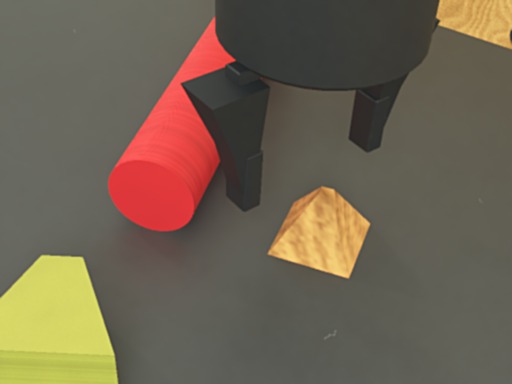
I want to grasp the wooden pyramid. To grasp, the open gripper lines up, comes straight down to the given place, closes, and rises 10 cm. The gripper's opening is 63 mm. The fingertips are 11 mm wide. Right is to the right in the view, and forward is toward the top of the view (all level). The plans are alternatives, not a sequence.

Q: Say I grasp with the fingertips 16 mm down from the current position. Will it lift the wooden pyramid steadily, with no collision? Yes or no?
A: No

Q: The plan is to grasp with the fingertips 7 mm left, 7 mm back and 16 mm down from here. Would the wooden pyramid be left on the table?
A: Yes

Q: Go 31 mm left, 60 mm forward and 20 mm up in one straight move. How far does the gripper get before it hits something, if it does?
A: All the way

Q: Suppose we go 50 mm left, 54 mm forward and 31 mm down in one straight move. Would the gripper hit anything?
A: Yes.
